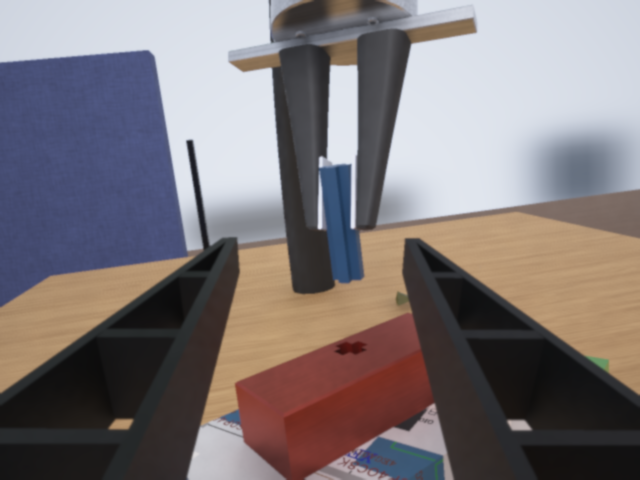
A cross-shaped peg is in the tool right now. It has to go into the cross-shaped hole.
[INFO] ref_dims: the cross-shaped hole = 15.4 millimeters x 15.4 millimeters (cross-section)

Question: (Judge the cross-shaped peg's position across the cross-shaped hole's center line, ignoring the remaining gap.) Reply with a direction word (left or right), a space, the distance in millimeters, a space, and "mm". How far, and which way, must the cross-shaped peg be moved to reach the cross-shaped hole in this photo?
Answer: left 2.5 mm

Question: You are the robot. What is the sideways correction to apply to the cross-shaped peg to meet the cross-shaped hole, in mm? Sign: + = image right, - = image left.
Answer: -2.5 mm

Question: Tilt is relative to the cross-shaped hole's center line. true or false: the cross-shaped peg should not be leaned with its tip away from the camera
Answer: true

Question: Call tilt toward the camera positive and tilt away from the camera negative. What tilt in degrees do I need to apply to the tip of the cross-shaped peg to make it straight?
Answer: +2.0°

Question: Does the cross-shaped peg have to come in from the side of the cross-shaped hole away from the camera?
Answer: Yes

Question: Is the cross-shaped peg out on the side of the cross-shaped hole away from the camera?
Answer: Yes

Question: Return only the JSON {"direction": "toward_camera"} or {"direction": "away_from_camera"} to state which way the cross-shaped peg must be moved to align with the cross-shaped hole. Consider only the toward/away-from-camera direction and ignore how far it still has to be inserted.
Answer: {"direction": "toward_camera"}
